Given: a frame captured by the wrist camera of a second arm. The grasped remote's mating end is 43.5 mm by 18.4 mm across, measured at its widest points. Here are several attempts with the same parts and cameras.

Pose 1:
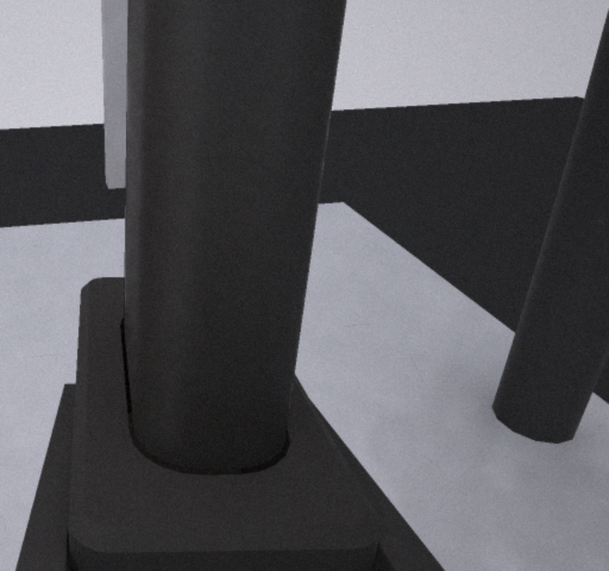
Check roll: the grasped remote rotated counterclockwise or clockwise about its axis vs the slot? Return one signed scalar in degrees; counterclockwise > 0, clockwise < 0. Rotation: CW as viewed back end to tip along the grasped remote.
0
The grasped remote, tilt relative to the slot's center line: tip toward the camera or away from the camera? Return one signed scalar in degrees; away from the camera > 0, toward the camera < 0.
0
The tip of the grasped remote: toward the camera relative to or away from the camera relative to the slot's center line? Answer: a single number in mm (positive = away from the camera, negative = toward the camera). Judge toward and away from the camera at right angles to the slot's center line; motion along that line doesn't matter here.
0
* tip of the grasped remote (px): (191, 369)
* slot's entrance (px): (191, 370)

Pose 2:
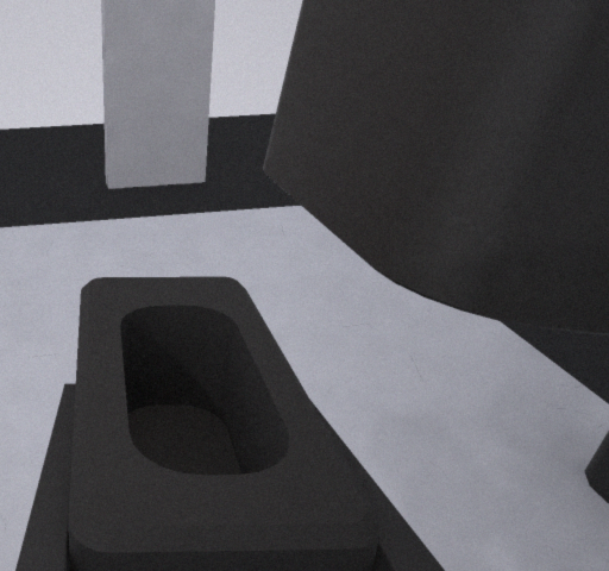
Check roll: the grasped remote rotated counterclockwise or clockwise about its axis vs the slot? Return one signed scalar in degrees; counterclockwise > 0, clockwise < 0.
0
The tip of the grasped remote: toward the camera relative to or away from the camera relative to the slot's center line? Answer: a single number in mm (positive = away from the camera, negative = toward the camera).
-16
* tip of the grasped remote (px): (400, 223)
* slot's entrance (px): (191, 370)

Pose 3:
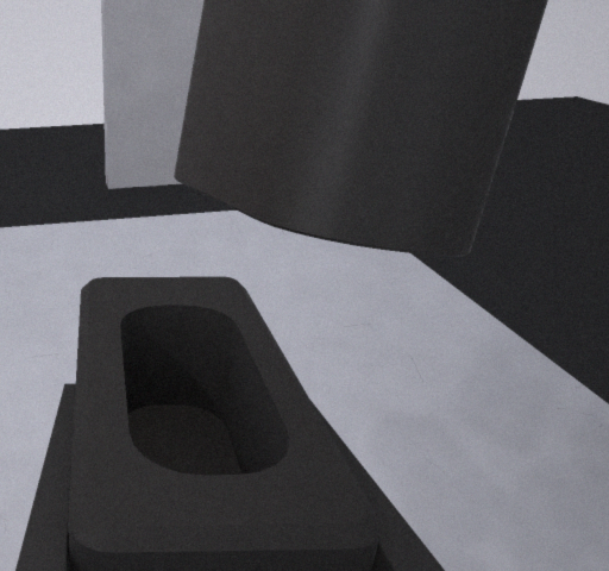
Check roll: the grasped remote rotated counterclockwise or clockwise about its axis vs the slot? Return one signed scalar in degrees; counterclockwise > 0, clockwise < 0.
6
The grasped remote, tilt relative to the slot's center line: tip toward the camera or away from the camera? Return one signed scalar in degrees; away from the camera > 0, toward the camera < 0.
-9
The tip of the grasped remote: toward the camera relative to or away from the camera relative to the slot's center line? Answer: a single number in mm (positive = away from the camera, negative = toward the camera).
-10
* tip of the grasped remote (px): (287, 207)
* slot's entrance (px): (191, 370)
